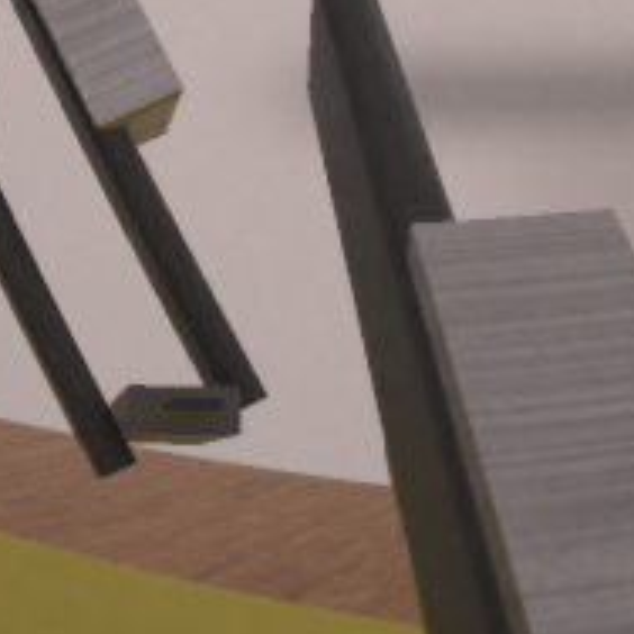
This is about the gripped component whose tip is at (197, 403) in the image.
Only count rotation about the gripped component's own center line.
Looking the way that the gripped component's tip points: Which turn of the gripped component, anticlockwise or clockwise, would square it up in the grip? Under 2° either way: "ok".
clockwise
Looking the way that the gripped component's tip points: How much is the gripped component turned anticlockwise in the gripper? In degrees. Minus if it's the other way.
+27
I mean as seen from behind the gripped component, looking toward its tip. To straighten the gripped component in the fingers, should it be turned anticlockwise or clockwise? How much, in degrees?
clockwise, 27°
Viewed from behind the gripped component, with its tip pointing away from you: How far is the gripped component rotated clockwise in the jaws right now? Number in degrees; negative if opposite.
-27
